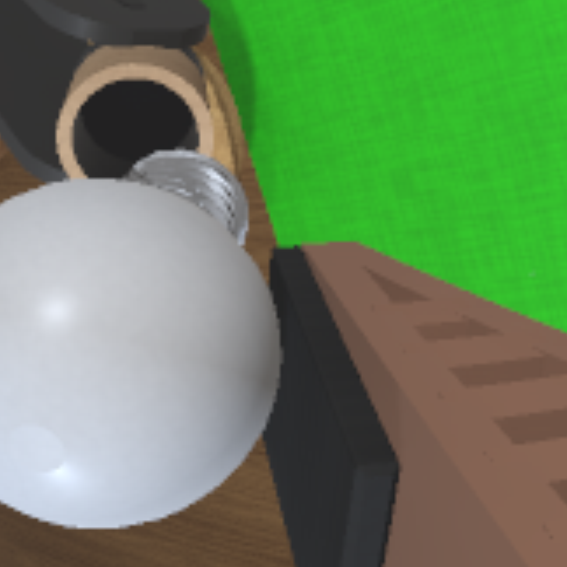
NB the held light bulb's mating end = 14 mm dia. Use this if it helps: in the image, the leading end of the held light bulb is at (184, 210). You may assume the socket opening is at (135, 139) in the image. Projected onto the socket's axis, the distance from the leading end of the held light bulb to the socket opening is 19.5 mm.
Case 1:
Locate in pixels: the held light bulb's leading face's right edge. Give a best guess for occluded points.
(249, 215)
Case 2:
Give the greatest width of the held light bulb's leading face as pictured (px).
131 px
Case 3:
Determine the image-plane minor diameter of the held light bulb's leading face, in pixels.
117 px
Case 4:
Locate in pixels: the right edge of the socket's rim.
(199, 139)
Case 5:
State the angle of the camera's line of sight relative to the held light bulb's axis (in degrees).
25°
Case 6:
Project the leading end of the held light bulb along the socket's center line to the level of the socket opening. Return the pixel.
(180, 150)
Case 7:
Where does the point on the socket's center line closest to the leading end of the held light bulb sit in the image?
(130, 196)
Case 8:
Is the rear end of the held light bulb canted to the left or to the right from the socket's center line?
Left
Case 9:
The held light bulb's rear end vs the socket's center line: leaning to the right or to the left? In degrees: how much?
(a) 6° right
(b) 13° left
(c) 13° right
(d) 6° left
b
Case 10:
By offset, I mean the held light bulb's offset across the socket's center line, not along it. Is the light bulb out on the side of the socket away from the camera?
Yes
